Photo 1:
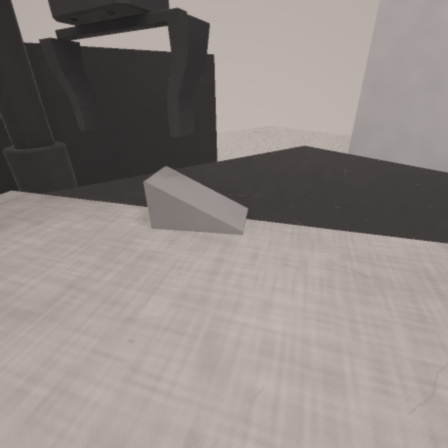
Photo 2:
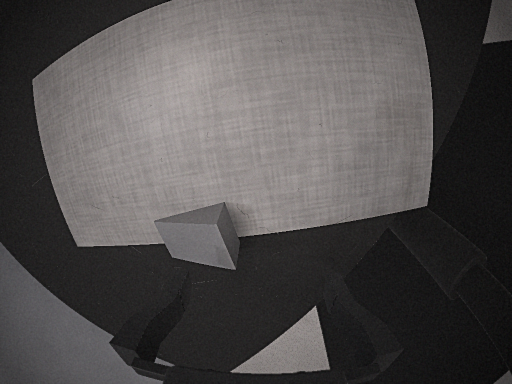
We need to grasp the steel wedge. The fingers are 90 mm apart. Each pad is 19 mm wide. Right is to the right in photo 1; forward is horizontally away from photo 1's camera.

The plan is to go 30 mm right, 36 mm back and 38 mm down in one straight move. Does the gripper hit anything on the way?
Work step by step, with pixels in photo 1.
Path of the gripper's tip: [133, 131] to [166, 190]
Height above the table: 70 mm to 31 mm
Nothing is in the way.
Answer: No.
